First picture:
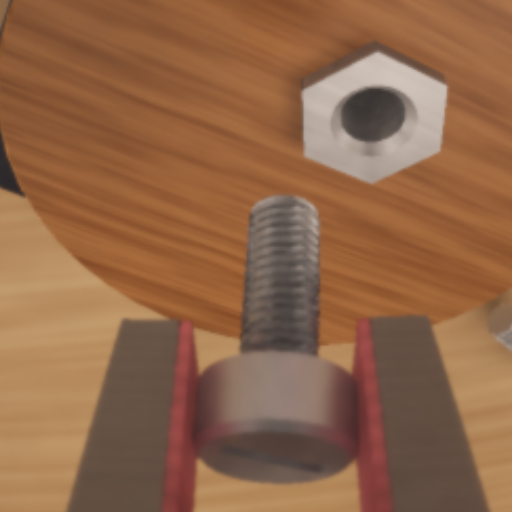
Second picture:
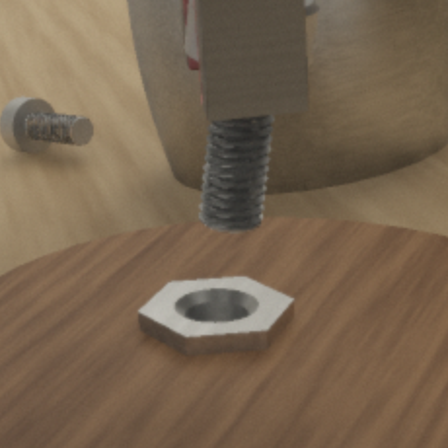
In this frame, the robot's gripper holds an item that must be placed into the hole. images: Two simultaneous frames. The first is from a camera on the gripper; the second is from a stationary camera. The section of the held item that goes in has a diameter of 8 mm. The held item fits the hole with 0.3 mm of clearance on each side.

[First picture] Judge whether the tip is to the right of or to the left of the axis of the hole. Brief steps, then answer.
Tip at (284, 215), hole at (374, 122)
Gap along the axis ≈ 16.4 mm
Pushed straight in, it lands at (282, 127)
Its miss has a component of 91.9 px to the left
Scale that way ≈ 7.77 px/mm
Offset = 91.9 / 7.77 = 11.8 mm
So: Left

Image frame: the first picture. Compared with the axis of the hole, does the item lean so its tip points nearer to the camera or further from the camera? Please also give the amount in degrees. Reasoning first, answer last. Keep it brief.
If it were straight, the item would be seen about 44° from end-on
It's seen about 50° from end-on
Its tail end leans 50 - 44 = 6° further from the camera, so its tip points nearer to the camera
So: 6° nearer

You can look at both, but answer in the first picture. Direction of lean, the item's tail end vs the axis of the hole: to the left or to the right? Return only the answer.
Left
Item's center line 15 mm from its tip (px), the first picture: (280, 331)
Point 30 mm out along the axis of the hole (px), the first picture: (406, 302)
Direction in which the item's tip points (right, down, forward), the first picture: [0.04, -0.71, 0.70]
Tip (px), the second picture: (230, 221)
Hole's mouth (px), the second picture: (216, 305)
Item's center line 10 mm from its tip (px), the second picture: (238, 145)
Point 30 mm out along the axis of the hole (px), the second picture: (210, 89)
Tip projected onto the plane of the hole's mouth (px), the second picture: (232, 341)
